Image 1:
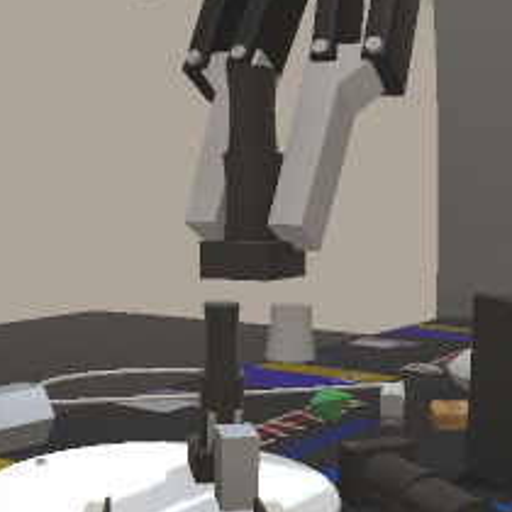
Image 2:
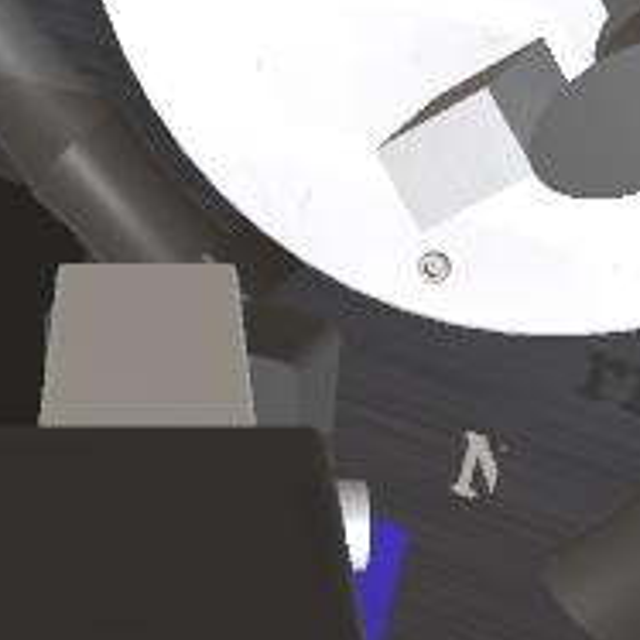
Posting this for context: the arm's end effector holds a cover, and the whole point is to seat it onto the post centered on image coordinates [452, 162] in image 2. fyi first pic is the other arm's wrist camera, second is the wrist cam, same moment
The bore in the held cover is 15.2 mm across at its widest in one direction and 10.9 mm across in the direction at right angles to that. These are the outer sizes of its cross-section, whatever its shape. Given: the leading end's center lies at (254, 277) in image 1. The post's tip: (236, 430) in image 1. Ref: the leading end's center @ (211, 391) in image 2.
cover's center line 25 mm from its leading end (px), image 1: (253, 181)
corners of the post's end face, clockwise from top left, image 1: (214, 424), (250, 423), (259, 436), (221, 437)
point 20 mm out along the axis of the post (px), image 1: (237, 360)
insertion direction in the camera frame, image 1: [0.02, 0.97, 0.23]
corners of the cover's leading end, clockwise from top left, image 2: (96, 265), (343, 321), (326, 516), (97, 452)
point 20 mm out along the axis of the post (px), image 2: (389, 224)
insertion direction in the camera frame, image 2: [0.46, -0.46, 0.76]
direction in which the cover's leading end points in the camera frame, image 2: [0.46, -0.46, 0.76]
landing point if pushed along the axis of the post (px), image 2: (379, 228)
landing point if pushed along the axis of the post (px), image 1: (252, 440)

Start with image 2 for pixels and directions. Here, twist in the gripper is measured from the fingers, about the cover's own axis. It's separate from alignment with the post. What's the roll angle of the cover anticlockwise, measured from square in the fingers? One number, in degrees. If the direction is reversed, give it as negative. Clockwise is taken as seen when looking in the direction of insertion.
0

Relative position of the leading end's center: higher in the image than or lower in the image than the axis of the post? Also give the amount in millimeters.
9 mm lower

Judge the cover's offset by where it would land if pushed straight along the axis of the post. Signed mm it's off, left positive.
8 mm

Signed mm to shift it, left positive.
-8 mm

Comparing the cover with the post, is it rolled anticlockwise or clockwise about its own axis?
clockwise

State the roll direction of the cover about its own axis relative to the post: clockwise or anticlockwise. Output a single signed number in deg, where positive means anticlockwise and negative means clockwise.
-38
